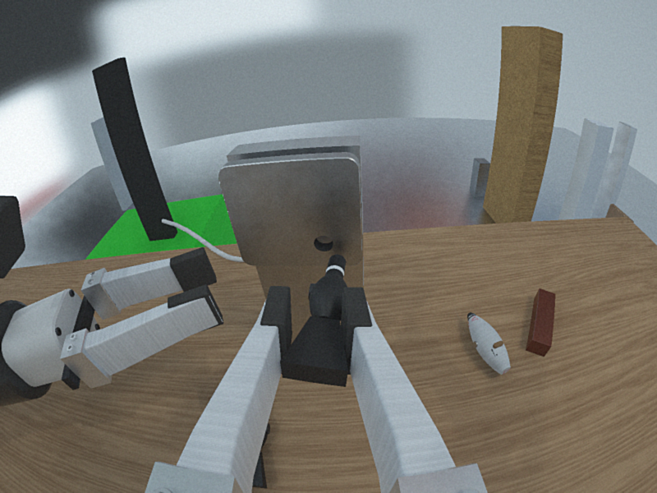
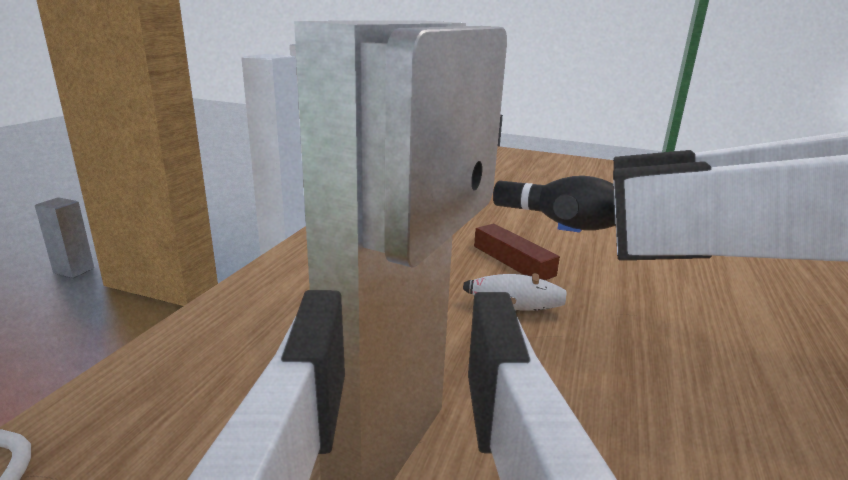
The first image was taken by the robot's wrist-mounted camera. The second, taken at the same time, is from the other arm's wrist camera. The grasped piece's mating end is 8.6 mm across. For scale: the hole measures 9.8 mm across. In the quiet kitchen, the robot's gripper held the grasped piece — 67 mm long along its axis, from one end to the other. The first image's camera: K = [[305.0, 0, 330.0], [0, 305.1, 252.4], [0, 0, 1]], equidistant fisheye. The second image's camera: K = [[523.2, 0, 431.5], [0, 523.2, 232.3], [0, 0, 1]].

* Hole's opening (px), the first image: (323, 243)
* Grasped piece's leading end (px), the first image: (337, 261)
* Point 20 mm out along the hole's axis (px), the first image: (318, 270)
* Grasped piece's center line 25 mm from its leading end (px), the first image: (330, 294)
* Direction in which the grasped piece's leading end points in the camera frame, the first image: [0.14, -0.54, 0.83]
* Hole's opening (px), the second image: (476, 175)
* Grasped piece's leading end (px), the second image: (497, 193)
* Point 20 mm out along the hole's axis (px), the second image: (537, 186)
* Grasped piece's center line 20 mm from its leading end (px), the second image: (556, 199)
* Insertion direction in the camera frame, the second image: [-0.90, -0.21, 0.38]
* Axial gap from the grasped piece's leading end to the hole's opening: 5.2 mm
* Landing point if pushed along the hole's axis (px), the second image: (482, 190)
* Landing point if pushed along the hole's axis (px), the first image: (338, 254)
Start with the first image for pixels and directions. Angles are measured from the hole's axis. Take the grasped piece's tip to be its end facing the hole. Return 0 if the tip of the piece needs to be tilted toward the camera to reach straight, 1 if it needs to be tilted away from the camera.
0
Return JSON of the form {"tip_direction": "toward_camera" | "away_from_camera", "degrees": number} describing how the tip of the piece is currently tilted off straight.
{"tip_direction": "away_from_camera", "degrees": 4}
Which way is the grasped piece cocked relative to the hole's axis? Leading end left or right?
Right
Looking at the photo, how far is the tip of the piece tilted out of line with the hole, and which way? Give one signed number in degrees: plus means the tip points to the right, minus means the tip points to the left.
3°
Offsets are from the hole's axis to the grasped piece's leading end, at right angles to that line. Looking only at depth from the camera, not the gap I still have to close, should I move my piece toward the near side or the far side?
Toward the near side.
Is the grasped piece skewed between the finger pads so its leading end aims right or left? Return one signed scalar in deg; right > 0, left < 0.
9
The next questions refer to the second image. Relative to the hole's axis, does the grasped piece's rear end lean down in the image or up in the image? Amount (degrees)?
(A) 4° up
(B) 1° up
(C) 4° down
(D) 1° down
A
